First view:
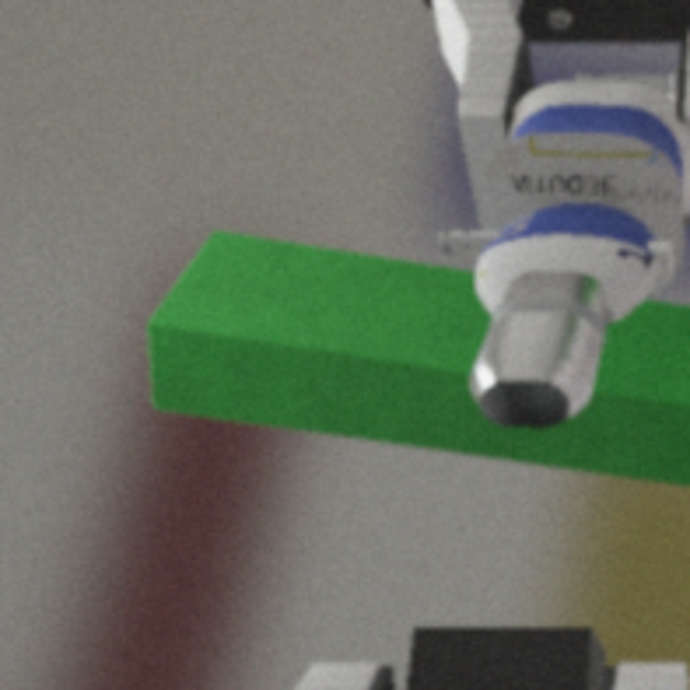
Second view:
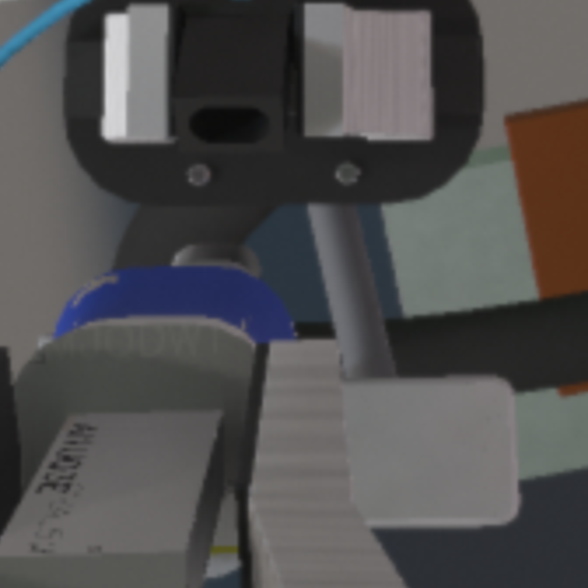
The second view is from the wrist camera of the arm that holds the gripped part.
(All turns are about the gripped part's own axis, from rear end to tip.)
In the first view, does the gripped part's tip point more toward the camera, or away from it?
Toward
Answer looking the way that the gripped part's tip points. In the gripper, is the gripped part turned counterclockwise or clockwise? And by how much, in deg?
Counterclockwise, 0.4°
